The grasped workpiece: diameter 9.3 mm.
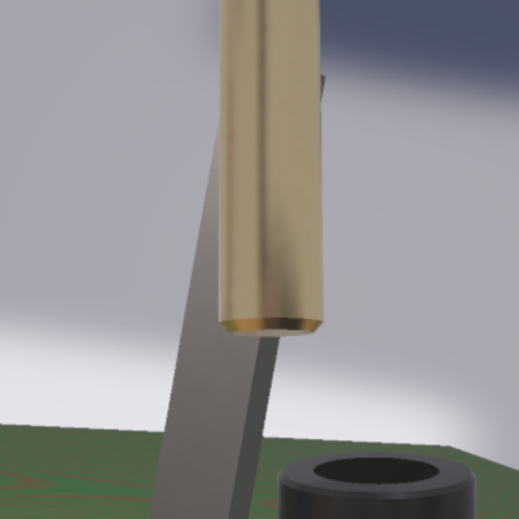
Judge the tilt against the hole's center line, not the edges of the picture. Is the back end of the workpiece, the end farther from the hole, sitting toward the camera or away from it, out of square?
Away from it
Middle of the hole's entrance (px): x=376, y=469
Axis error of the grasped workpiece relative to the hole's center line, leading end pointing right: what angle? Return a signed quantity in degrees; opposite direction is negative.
+1
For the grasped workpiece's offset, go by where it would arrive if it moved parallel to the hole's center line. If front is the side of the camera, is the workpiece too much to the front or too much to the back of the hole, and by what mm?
Too much to the back, 4.9 mm.
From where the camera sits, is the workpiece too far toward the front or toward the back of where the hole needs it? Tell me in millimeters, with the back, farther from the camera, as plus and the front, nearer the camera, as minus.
+4.9 mm
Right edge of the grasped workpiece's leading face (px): x=313, y=332
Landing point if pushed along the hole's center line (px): x=271, y=458
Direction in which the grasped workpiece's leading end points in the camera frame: [0.02, 0.99, -0.13]
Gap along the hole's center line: 11.0 mm
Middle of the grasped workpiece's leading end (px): x=271, y=333
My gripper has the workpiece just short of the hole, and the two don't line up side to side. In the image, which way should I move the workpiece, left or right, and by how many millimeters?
Right, 8.9 mm
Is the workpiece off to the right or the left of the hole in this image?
The left
